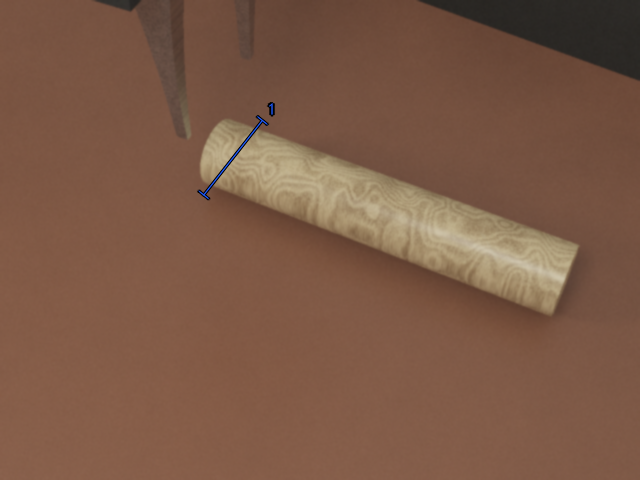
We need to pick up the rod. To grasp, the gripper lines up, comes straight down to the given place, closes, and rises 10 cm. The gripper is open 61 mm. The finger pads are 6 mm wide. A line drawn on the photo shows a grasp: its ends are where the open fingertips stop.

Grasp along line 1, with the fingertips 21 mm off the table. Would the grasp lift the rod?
Yes.

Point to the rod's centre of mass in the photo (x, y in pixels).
(381, 212)
